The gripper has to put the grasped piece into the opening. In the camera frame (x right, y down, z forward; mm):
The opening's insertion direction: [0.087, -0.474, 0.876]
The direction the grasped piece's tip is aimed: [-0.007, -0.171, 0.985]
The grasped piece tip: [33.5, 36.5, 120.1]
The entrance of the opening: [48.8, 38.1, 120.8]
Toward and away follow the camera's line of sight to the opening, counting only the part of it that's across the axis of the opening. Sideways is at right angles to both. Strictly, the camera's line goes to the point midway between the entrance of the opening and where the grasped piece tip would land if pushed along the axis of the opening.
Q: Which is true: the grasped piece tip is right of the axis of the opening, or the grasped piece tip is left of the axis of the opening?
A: Left
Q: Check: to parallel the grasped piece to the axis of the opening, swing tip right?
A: Yes
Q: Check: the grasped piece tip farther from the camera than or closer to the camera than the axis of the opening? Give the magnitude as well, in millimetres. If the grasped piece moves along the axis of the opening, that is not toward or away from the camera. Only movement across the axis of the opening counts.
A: Closer, 7.0 mm
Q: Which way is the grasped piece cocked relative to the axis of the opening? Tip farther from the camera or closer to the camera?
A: Farther
